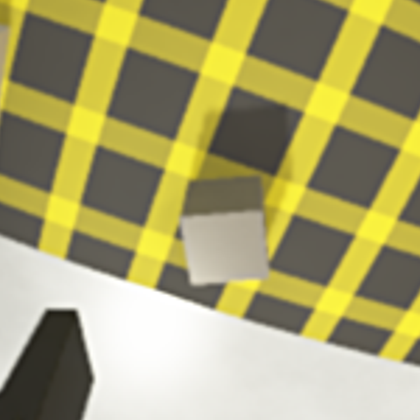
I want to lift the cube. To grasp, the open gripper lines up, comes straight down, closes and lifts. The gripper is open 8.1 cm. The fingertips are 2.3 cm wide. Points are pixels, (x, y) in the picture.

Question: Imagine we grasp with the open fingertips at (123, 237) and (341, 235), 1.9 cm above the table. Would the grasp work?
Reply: Yes
